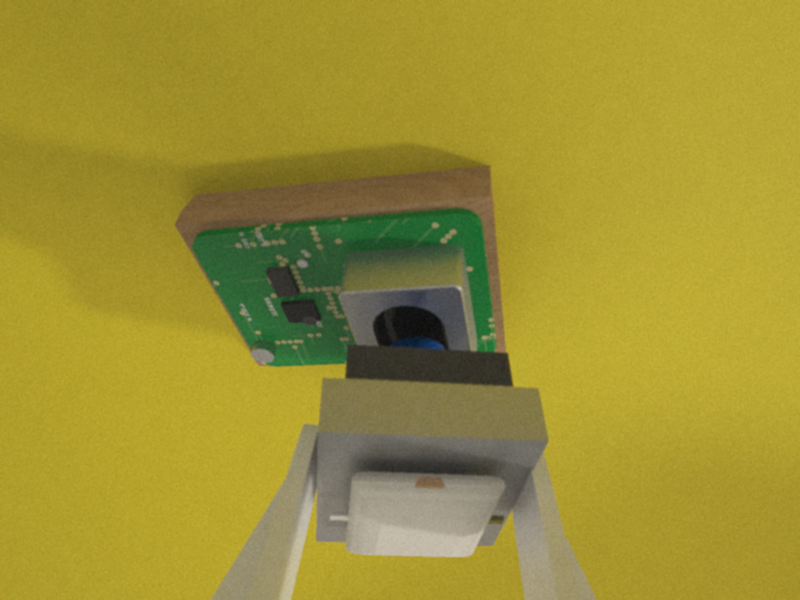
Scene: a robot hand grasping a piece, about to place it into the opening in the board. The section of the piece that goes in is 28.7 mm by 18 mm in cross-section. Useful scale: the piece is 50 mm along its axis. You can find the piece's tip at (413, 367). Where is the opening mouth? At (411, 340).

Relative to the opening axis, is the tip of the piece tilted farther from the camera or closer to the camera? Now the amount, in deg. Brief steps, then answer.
Tip at (413, 367)
30 mm back along its center line: (416, 462)
If it were straight, that would be at (405, 463)
The difference has a component of 1.5 px closer to the camera
At about 1.82 px/mm, that's 1.5 / 1.82 = 0.8 mm
Its back end leans asin(0.8 / 30) = 2° that way, so its tip points farther from the camera
Answer: Farther, 2°
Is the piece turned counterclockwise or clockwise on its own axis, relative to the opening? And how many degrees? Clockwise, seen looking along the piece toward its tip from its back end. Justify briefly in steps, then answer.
Across its tip, its midline runs from (383, 365) to (443, 368)
Matched to the opening, that would run from (384, 370) to (443, 363)
So it's rolled about 16° clockwise
Answer: Clockwise, 16°
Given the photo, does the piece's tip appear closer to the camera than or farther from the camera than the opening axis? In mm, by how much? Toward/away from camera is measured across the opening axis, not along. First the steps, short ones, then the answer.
Tip at (413, 367), opening at (411, 340)
Gap along the axis ≈ 5.4 mm
Pushed straight in, it lands at (414, 351)
Its miss has a component of 10.8 px farther from the camera
Scale that way ≈ 2.08 px/mm
Offset = 10.8 / 2.08 = 5.2 mm
Answer: Farther, 5.2 mm
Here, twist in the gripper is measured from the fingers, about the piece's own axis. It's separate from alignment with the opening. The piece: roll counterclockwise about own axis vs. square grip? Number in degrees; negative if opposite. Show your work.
Across its tip, its midline runs from (383, 365) to (443, 368)
Square in the fingers, that would run from (383, 366) to (443, 367)
So it's rolled about 2° clockwise
Answer: -2
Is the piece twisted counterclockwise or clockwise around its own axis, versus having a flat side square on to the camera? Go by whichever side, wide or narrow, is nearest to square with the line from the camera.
Clockwise
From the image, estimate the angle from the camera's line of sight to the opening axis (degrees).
53°
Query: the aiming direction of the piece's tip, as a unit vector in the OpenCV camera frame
[-0.02, -0.74, 0.67]
